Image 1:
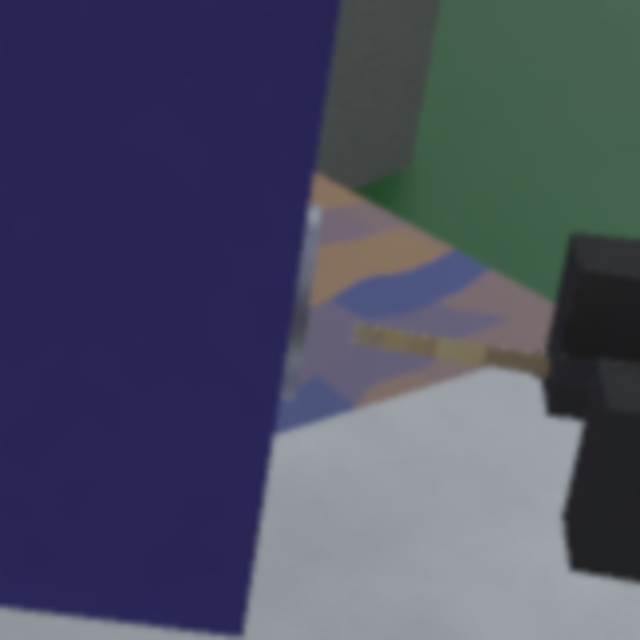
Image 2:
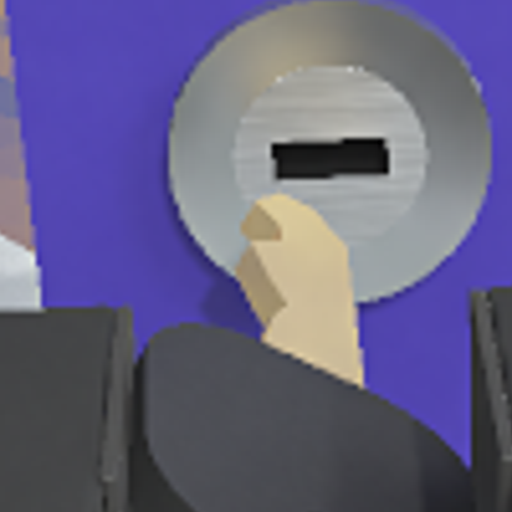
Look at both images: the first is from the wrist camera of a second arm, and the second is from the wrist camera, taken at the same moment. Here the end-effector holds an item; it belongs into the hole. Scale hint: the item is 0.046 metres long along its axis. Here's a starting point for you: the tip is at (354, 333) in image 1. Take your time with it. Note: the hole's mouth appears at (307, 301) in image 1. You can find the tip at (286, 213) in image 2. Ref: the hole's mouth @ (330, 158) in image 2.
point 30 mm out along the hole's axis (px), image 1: (553, 335)
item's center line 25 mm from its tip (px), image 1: (559, 368)
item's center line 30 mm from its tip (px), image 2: (308, 449)
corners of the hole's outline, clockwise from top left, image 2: (271, 142), (387, 137), (388, 175), (273, 180)
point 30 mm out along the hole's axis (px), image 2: (346, 354)
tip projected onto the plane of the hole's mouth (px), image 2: (285, 179)
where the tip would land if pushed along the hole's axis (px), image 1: (304, 326)

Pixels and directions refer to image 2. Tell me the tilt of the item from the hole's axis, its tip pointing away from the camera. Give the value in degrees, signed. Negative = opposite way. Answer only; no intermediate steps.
-3.3

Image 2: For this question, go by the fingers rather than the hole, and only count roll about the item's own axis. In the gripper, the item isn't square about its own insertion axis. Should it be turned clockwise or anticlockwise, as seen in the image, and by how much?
anticlockwise, 31.4°

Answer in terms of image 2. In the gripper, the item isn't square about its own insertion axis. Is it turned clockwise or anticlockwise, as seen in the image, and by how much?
clockwise, 31.4°

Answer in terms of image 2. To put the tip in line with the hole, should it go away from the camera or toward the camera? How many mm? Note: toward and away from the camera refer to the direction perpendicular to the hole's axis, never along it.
toward, 1.3 mm

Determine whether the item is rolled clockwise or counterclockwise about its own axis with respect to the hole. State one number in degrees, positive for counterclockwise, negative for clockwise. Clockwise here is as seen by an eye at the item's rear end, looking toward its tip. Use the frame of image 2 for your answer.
-31.3
